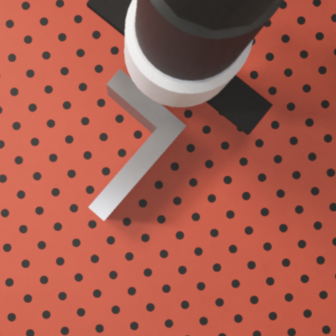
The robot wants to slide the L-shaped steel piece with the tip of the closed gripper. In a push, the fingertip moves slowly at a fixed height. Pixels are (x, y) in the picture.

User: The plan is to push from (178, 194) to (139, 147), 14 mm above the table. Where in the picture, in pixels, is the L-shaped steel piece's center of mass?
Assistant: (136, 145)

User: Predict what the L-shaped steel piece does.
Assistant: It slides along with almost no turn.
